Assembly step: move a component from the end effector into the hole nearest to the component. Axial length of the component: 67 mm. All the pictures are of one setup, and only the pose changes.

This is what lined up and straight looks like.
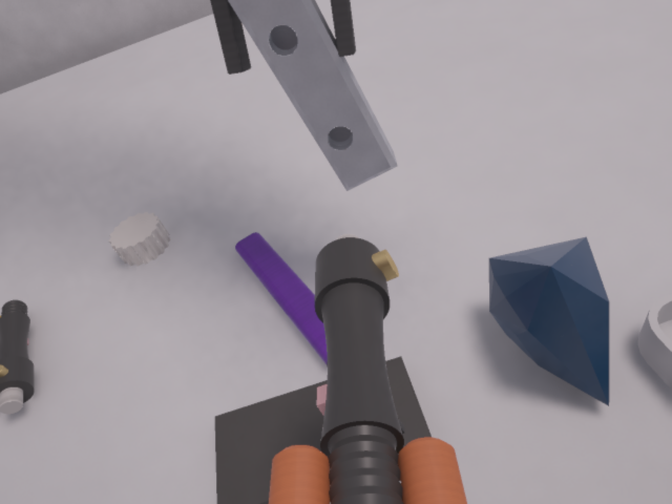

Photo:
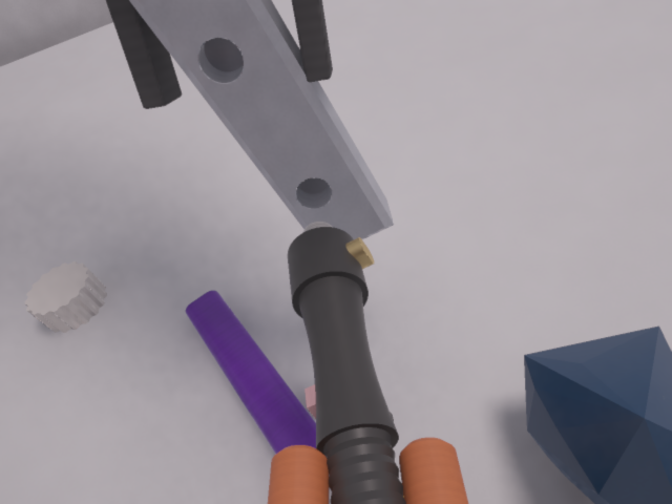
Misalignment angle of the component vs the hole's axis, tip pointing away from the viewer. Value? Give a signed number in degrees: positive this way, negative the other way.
-3
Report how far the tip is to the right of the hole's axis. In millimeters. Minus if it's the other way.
0.5
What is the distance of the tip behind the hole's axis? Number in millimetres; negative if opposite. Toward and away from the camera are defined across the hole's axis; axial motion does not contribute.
4.5
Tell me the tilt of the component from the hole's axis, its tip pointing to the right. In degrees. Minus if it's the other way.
-4
